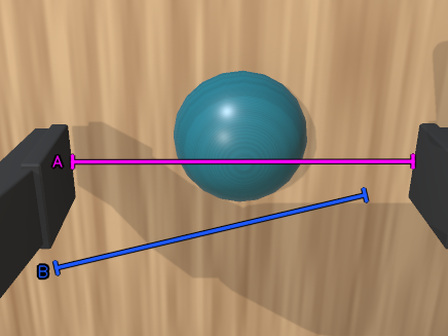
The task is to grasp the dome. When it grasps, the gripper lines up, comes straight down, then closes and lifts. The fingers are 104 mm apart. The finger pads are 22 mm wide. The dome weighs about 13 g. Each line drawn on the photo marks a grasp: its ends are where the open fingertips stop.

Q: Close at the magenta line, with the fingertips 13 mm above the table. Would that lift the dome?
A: No.
